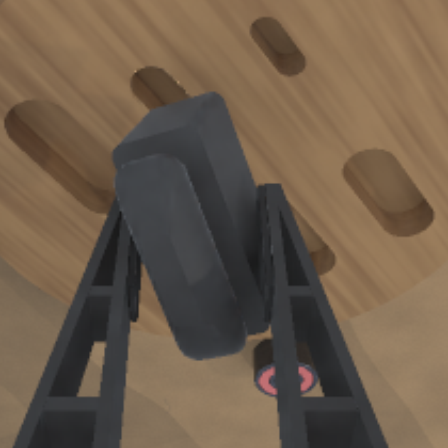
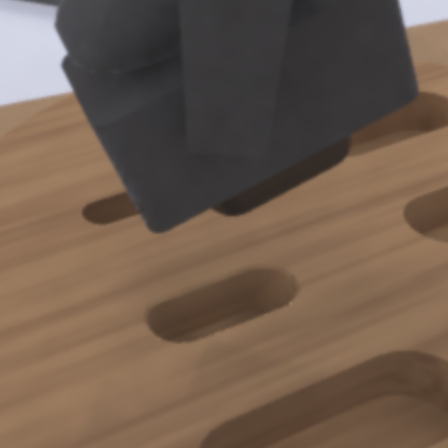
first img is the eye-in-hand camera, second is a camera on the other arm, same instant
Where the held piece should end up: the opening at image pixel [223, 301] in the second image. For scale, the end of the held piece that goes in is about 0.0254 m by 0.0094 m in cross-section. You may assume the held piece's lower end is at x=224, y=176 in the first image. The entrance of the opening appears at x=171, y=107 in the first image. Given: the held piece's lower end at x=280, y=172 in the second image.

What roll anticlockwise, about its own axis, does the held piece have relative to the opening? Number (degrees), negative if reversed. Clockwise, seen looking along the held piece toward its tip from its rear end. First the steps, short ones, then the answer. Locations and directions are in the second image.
Across its tip, its midline runs from x=214, y=207 to x=346, y=137
Matched to the opening, that would run from x=221, y=216 to x=338, y=129
So it's rolled about 12° clockwise
Answer: -12
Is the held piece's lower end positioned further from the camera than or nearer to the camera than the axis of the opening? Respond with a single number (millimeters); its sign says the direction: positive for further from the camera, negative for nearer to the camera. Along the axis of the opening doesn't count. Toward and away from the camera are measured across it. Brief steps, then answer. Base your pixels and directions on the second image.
The second image: tip at x=280, y=172, opening at x=223, y=301
The first image: tip at x=224, y=176, opening at x=171, y=107
Let g be the gap along the axis, d the offset away from the second image's camera, and s the offset to the right in the second image
s ≈ 7.3 mm
In the second image it looks 21.1 mm out along the axis: 0.76 g + 0.65 d - 0.02 s = 21.1
In the first image it looks 13.3 mm across the axis (right is positive): 1.0 d + 0.02 s = 13.3
Solving: g = 16.7 mm, d = 13.2 mm
Answer: 13.2
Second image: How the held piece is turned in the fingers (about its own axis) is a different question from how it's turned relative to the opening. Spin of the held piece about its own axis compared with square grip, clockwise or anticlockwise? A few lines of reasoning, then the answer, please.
Across its tip, its midline runs from x=214, y=207 to x=346, y=137
Square in the fingers, that would run from x=209, y=189 to x=354, y=155
So it's rolled about 21° anticlockwise
Answer: Anticlockwise
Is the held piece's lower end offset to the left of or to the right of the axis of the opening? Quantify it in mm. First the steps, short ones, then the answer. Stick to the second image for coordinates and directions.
Tip at x=280, y=172, opening at x=223, y=301
Gap along the axis ≈ 16.7 mm
Pushed straight in, it lands at x=272, y=255
Its miss has a component of 44.7 px to the right
Scale that way ≈ 6.11 px/mm
Offset = 44.7 / 6.11 = 7.3 mm
Answer: Right, 7.3 mm
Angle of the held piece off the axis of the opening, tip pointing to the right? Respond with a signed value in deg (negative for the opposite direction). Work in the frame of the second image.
19
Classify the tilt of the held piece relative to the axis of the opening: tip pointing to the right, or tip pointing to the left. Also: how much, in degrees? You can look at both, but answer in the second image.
Right, 19 degrees
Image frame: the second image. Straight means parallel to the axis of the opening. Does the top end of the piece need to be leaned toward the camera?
No
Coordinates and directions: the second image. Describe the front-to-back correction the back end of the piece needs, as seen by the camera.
Leaning away from the camera
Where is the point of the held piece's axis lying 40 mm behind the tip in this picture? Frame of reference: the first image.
x=182, y=258
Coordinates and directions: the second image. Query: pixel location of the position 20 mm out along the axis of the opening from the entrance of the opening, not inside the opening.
x=230, y=199
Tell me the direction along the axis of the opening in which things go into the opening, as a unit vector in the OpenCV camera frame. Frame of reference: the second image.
[-0.02, 0.79, 0.61]
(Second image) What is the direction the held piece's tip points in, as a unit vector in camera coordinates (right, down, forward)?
[0.33, 0.61, 0.72]
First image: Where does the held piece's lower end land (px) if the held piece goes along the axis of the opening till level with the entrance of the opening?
x=222, y=131
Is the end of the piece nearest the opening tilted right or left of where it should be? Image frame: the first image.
right
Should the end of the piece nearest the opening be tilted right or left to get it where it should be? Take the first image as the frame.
left
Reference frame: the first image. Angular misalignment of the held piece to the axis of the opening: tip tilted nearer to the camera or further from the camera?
Further
